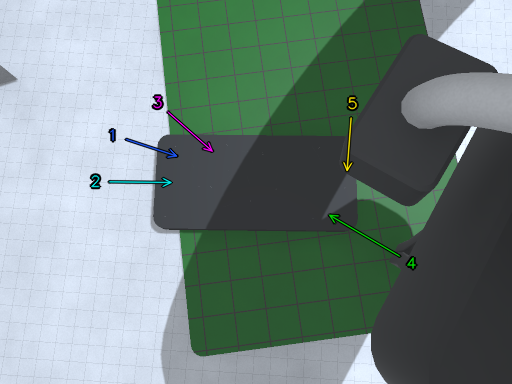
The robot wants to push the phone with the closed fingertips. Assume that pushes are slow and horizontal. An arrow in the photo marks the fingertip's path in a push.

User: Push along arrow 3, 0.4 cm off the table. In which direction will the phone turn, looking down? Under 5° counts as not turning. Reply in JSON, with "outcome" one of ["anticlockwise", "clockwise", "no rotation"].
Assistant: {"outcome": "anticlockwise"}
